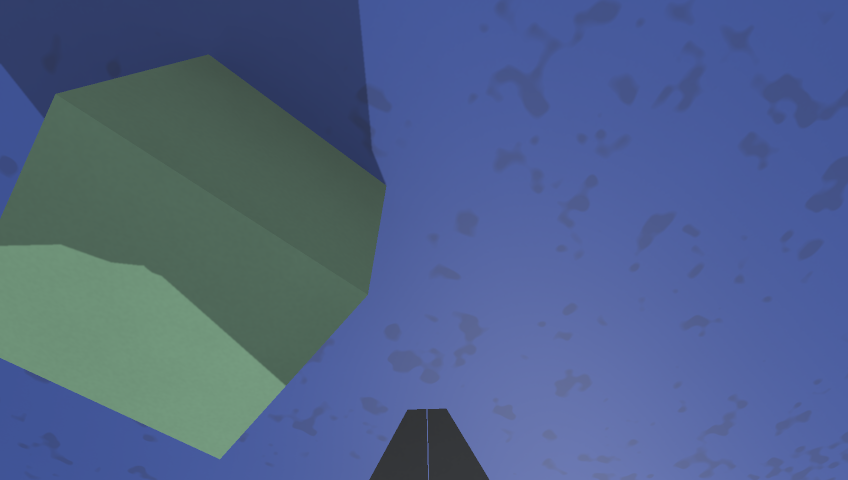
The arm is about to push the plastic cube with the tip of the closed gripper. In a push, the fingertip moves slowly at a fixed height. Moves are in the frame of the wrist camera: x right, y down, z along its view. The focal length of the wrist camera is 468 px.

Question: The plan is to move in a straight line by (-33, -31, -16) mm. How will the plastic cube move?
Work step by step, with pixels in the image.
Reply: The push goes from (427, 419) to (236, 275).
In the image, it goes mostly left.
The center of mass is at (213, 244). Projected to the push's height, it's at (183, 280).
The push's line passes above the center of mass.
Pushing left, above the center of mass, turns it counterclockwise.
Answer: It slides, and turns counterclockwise by about 15° (seen from above).
